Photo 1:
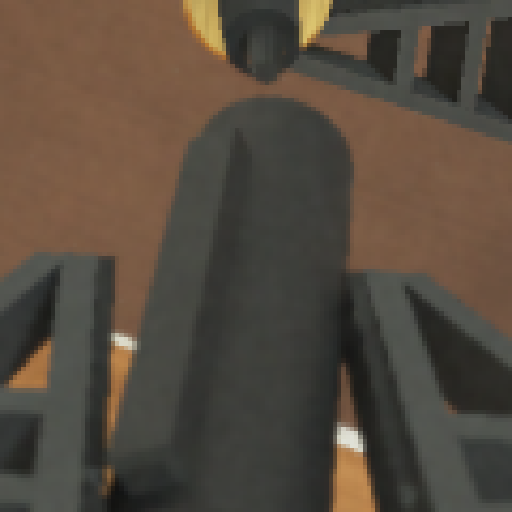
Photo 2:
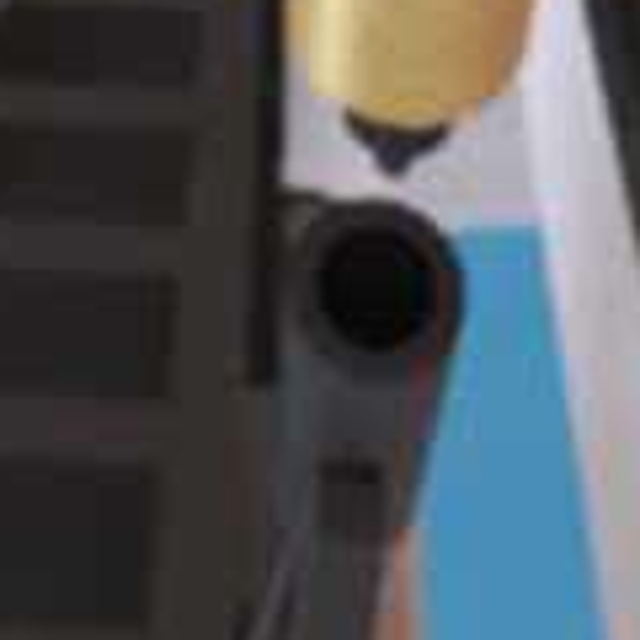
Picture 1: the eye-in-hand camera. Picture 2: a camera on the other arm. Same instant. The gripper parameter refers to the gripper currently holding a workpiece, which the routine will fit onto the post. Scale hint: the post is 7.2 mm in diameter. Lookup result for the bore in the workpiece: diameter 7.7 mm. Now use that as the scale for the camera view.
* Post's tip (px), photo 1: (266, 72)
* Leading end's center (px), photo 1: (272, 165)
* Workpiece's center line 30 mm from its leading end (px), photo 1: (230, 436)
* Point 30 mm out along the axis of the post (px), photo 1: (295, 287)
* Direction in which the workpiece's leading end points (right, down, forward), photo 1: [0.18, -0.40, 0.90]
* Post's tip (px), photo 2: (392, 161)
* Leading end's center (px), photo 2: (375, 286)
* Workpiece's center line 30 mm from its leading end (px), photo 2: (353, 435)
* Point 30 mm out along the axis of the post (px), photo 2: (367, 406)
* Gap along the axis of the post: 15 mm
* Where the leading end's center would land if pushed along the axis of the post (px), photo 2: (389, 153)
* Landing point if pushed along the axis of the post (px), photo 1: (260, 70)

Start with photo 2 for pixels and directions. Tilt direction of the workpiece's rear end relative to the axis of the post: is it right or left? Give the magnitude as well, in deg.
Left, 1°

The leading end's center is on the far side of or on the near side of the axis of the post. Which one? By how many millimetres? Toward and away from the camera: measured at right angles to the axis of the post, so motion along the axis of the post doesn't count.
0 mm

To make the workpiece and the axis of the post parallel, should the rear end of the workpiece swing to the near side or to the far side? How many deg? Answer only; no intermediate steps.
Near side, 8°

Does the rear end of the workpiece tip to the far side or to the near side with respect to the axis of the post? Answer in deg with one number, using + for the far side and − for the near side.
8

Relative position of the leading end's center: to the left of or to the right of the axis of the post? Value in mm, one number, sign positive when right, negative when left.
0
